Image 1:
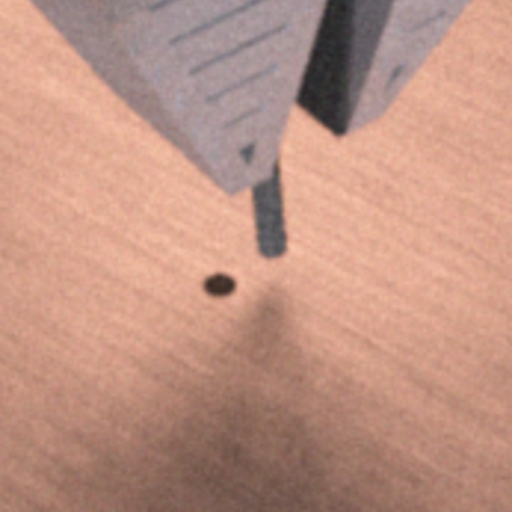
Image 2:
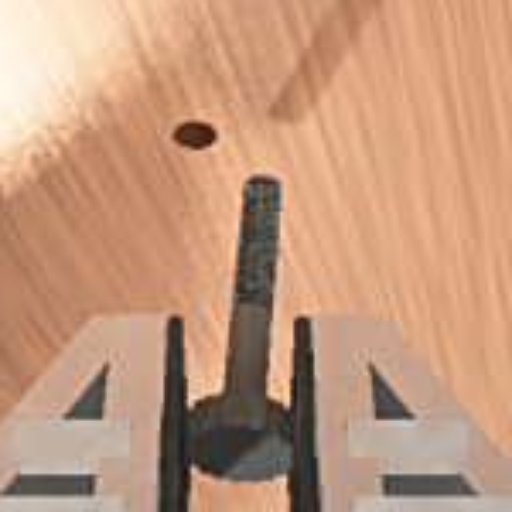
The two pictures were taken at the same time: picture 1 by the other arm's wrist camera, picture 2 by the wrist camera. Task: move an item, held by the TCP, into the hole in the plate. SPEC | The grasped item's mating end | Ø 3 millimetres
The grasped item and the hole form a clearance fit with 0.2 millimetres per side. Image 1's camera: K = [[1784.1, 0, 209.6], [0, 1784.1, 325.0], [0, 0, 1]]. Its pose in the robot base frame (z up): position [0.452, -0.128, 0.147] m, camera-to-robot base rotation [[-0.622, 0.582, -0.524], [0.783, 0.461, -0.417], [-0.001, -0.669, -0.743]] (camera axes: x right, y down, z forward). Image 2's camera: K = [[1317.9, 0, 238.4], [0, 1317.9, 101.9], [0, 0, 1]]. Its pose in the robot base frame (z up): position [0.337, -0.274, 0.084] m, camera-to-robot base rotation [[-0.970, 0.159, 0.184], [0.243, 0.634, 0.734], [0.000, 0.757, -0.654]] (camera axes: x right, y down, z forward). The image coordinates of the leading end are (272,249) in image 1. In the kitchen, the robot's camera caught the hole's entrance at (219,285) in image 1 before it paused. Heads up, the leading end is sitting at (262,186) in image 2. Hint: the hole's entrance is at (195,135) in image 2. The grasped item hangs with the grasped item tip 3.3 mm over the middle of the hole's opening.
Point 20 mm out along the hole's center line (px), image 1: (220,130)
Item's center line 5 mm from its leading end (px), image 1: (268,212)
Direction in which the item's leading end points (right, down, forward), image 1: [0.10, 0.66, 0.74]
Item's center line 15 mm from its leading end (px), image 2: (247,358)
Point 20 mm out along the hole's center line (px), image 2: (188,374)
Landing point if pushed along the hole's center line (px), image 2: (262,150)
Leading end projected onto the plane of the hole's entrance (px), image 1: (271,273)
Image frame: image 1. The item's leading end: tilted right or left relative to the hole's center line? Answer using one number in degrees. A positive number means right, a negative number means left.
5
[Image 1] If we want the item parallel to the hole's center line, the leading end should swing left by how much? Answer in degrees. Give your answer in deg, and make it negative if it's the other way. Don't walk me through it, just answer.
5
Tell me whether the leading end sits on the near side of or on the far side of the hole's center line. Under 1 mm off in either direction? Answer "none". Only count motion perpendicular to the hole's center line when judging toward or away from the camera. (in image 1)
Far side
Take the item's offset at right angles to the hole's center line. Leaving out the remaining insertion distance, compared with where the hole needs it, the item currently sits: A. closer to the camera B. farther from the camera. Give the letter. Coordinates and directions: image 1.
B
